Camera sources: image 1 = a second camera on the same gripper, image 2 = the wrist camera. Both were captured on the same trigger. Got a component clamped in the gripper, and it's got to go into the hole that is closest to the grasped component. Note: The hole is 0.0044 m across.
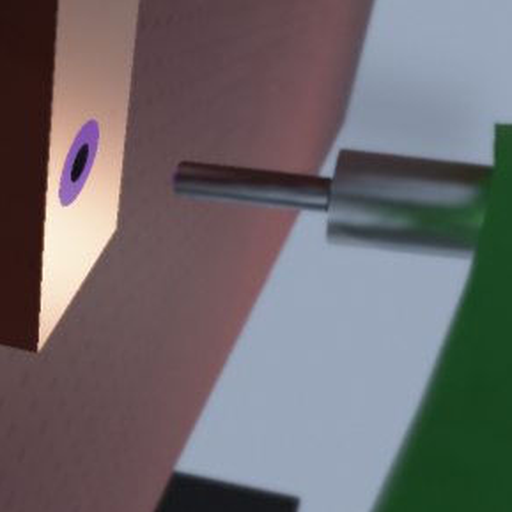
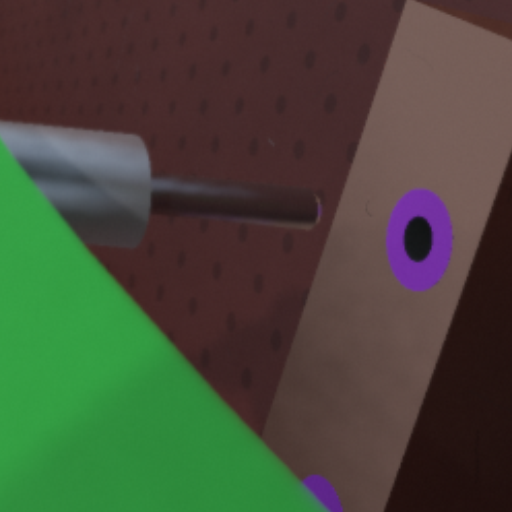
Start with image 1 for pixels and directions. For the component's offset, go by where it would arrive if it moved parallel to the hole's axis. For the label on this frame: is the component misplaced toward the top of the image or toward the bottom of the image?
Top
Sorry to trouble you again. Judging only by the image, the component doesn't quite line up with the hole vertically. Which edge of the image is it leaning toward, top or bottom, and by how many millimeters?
Top, 1 mm
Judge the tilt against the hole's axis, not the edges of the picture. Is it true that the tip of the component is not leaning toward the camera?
Yes
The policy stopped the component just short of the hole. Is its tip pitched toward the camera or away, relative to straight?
Its tip is pitched away from the camera.
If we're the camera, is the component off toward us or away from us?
away from us
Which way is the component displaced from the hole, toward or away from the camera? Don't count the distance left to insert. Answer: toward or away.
away
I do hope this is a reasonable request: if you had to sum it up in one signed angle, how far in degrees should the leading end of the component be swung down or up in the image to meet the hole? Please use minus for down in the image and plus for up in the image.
+7°
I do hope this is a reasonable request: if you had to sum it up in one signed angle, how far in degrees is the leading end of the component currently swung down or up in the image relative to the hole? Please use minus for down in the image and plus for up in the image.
-7°
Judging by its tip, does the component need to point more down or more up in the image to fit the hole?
up
